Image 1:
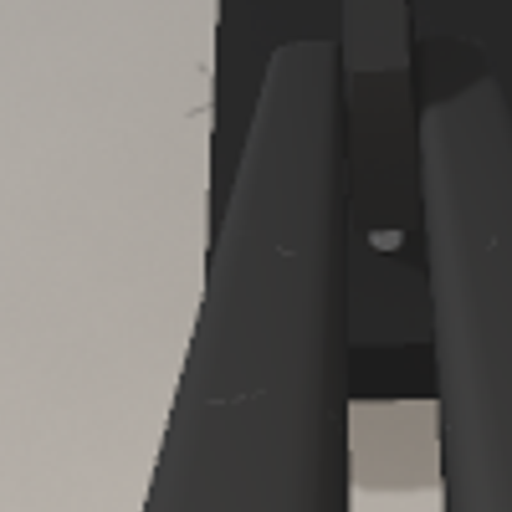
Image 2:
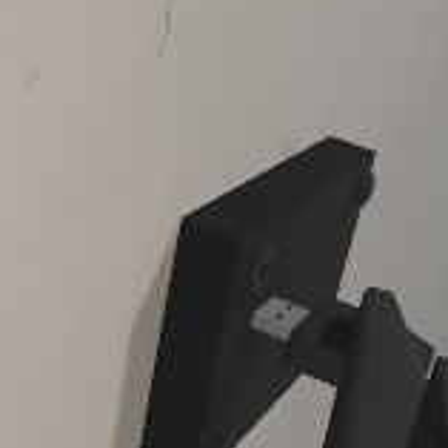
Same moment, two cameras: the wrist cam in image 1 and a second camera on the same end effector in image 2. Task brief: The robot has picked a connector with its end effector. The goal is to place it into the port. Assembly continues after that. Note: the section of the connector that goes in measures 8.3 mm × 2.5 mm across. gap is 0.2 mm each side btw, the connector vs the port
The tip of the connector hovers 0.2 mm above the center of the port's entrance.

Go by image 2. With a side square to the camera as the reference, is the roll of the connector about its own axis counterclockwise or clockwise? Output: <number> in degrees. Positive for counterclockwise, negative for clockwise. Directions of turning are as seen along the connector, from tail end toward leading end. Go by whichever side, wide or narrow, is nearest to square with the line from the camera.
28
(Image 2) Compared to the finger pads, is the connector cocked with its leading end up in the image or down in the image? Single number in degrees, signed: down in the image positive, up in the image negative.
0
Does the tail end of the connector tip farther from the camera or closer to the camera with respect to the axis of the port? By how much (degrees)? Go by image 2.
0°
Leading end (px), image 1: (385, 213)
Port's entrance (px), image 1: (385, 214)
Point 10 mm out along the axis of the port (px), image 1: (382, 141)
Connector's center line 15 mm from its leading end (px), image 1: (381, 100)
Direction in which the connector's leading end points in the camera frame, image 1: [0.01, 0.71, 0.71]
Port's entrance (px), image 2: (260, 310)
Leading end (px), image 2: (261, 310)
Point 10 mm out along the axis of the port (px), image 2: (323, 336)
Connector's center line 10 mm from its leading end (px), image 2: (324, 336)
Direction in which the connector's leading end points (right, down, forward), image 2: [-0.92, -0.35, 0.18]
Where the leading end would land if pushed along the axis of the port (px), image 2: (260, 310)
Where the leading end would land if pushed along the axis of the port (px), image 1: (385, 214)
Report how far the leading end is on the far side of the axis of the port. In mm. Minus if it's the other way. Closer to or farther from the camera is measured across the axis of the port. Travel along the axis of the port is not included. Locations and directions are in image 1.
0
